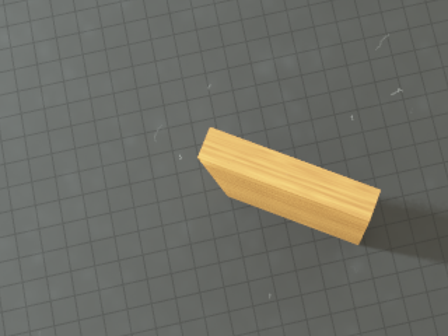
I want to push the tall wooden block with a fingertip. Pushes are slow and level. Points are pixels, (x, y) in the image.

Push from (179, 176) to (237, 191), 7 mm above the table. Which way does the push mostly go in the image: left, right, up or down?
right

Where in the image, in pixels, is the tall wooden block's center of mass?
(293, 193)

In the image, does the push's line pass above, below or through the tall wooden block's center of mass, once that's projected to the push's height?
Through it

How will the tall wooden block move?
It slides along with almost no turn.
